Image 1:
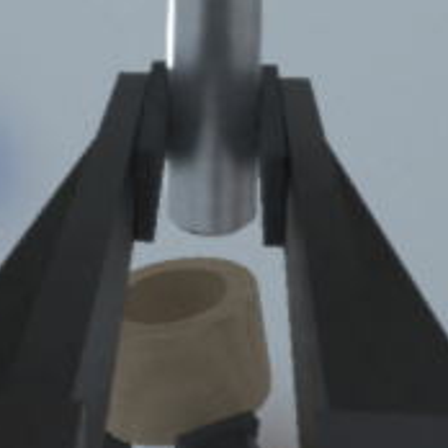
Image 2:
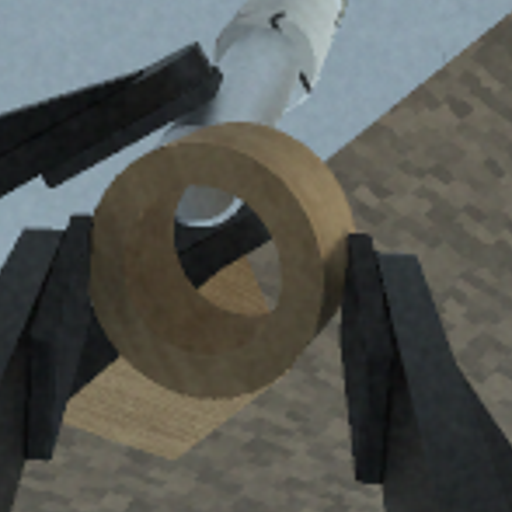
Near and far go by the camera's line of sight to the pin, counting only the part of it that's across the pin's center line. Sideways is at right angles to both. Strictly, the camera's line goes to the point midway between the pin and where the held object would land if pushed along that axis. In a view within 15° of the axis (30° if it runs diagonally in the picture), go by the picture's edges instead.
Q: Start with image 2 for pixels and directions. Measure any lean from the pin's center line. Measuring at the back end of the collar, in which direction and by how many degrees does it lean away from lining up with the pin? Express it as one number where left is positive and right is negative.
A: +12°

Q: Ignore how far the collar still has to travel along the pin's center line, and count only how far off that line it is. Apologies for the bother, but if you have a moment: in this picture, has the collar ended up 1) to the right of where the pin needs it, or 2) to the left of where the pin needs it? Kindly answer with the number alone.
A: 1

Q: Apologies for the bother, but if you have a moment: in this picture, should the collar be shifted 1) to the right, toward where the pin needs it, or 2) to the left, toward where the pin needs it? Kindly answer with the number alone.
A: 2
